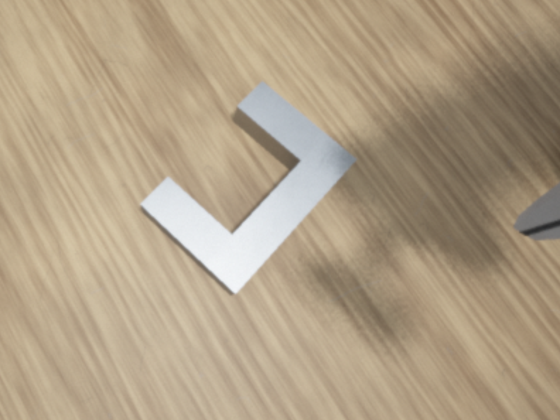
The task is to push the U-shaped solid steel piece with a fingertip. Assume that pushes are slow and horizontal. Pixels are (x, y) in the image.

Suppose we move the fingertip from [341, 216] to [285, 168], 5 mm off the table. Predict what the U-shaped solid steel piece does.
It slides, and turns counterclockwise by about 25° (seen from above).
